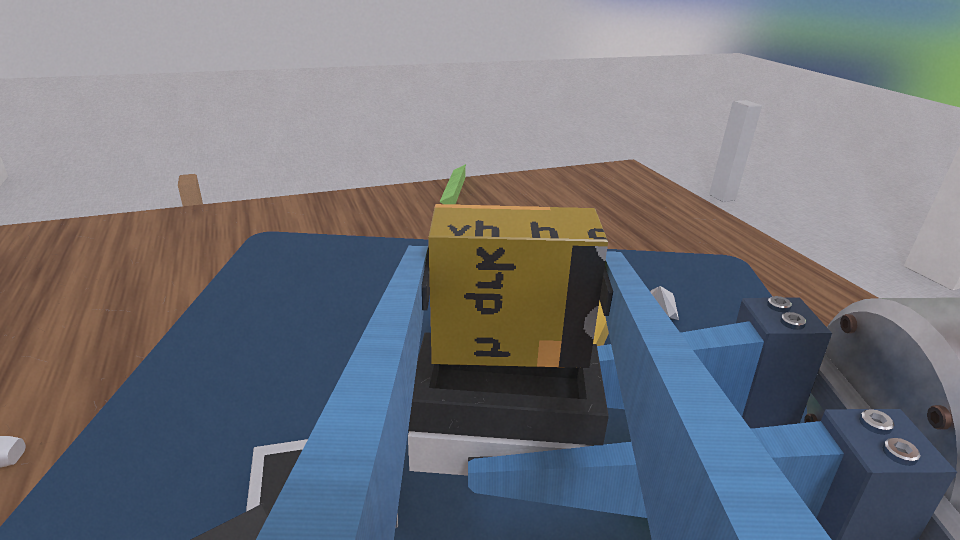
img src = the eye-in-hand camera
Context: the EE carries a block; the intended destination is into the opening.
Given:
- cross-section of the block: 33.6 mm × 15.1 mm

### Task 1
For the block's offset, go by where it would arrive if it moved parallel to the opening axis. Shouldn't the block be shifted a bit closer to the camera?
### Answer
No
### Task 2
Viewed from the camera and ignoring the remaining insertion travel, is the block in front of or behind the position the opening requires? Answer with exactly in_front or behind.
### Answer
in_front
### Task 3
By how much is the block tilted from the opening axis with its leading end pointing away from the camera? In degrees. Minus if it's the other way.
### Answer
0
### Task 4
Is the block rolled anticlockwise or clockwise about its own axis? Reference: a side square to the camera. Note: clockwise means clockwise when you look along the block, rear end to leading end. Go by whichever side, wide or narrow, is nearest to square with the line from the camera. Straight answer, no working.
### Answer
anticlockwise
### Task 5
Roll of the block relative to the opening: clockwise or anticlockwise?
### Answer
anticlockwise
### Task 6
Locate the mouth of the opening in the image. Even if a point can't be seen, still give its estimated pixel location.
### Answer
[508, 369]
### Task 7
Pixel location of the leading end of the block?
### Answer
[509, 345]
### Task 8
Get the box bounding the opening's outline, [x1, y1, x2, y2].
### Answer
[428, 342, 586, 399]
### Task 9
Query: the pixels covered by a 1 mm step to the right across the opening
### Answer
4.3
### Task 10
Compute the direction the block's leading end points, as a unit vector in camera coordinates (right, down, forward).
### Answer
[-0.02, 0.87, 0.50]
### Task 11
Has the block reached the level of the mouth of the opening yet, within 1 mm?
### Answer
no
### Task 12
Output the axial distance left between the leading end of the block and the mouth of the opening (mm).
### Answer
8.7
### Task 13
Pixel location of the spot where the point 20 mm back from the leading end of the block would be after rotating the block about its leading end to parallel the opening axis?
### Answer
[514, 267]
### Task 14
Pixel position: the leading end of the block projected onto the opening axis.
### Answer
[510, 339]
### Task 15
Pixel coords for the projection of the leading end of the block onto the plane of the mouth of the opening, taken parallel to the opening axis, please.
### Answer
[507, 375]
